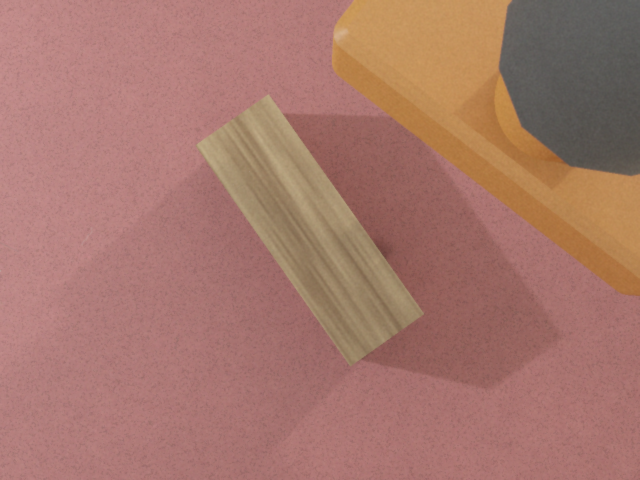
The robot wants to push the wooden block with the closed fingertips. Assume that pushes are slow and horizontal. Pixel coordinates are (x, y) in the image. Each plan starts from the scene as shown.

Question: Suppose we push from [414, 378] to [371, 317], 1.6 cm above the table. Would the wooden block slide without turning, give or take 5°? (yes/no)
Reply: yes

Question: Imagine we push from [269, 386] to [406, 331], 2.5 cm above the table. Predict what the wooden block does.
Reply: It slides, and turns counterclockwise by about 25° (seen from above).

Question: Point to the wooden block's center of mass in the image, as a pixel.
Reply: [309, 231]

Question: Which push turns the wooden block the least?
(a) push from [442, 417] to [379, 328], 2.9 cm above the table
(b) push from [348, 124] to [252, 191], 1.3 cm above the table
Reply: (a)

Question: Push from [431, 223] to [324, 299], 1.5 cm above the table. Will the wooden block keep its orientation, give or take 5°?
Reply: No.

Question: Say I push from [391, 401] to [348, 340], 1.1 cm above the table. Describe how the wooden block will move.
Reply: It slides along with almost no turn.

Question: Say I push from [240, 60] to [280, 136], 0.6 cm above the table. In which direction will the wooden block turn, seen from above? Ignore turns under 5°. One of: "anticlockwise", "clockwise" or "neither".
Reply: neither

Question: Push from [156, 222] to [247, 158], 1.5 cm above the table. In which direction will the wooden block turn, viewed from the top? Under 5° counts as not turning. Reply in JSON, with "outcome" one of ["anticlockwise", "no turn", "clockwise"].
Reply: {"outcome": "clockwise"}

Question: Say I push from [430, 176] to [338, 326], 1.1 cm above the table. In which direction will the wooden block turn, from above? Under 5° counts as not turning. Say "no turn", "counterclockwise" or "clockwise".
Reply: clockwise

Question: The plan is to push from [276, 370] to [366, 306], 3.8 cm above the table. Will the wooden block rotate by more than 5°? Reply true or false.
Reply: true

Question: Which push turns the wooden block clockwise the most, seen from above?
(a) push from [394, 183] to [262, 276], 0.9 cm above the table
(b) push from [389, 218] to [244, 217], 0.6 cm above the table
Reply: (a)

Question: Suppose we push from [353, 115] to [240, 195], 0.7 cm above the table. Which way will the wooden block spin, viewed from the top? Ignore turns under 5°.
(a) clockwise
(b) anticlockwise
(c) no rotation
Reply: b

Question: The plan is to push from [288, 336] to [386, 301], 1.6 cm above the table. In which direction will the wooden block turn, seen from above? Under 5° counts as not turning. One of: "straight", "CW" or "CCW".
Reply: CCW

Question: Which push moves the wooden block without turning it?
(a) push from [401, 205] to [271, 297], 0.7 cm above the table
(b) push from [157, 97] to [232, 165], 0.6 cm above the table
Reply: (b)
